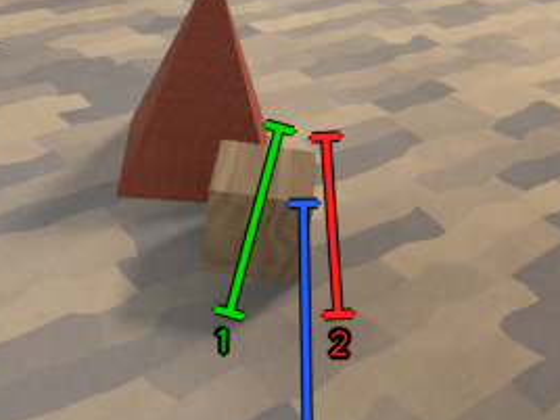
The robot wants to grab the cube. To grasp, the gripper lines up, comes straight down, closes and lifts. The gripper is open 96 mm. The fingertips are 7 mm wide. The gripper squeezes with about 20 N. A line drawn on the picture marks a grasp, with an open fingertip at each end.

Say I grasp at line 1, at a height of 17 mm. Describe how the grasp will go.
It's held firmly, and lifts cleanly.
